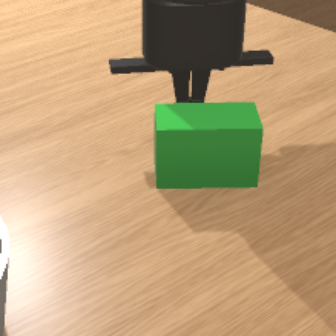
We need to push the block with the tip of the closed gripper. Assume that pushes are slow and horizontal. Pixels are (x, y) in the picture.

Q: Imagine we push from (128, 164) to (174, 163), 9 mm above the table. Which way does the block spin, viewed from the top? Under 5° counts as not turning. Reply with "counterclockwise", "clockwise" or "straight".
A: straight
